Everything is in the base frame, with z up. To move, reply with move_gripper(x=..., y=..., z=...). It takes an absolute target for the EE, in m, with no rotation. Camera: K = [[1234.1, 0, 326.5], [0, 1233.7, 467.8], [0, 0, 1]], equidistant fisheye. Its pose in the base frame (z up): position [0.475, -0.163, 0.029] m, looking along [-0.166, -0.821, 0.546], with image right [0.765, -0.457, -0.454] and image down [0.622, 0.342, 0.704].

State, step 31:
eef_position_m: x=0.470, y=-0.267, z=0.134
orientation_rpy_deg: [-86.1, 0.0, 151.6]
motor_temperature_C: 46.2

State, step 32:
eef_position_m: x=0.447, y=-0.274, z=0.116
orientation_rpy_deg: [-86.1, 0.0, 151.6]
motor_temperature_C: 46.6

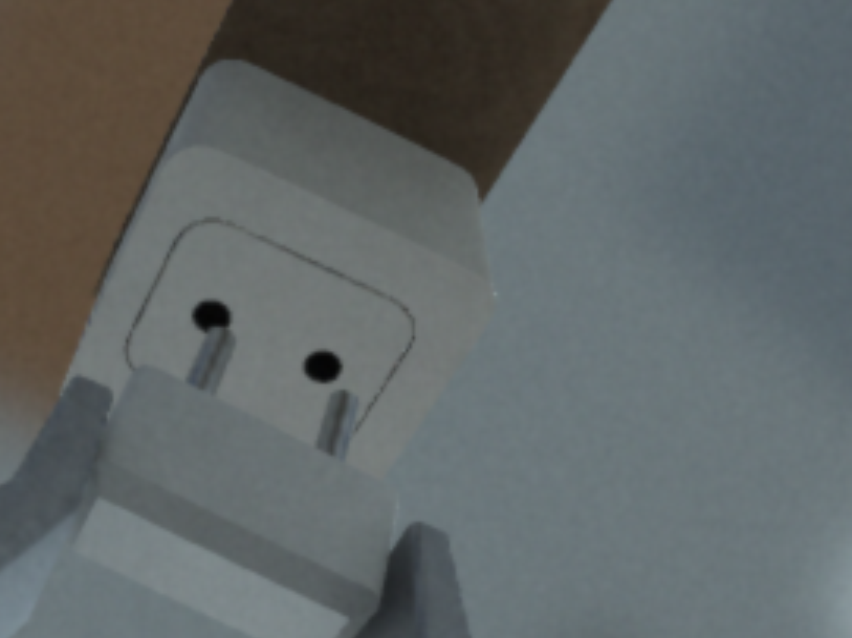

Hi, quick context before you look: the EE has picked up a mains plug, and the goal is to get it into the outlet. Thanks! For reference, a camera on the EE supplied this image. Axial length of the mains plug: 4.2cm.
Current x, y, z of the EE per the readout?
x=0.447, y=-0.274, z=0.116
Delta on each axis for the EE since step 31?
x=-0.023, y=-0.007, z=-0.018
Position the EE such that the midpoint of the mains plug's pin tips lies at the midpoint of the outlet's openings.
move_gripper(x=0.438, y=-0.291, z=0.124)
